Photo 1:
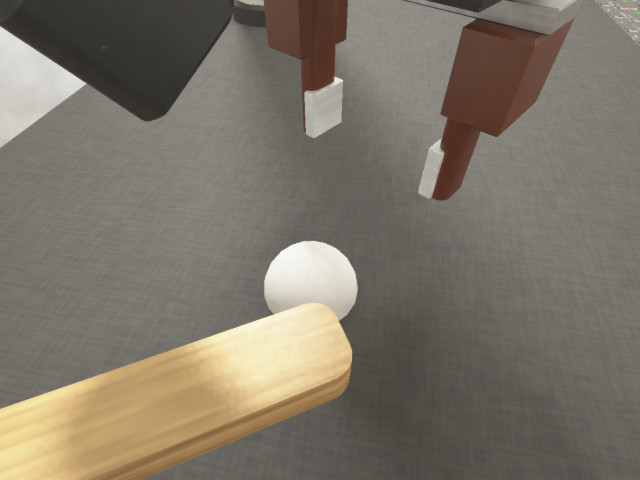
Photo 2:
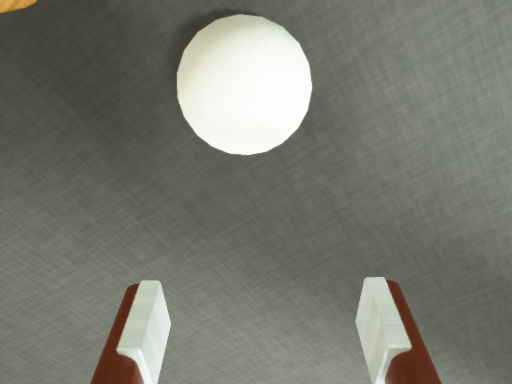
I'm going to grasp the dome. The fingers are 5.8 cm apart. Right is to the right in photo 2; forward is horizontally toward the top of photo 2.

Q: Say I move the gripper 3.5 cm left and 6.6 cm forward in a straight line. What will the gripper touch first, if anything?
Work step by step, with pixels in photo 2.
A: Path of the gripper's tip: (262, 301) to (88, 82)
Height above the table: 5.0 cm to 5.0 cm
Nothing is in the way.
Answer: Nothing
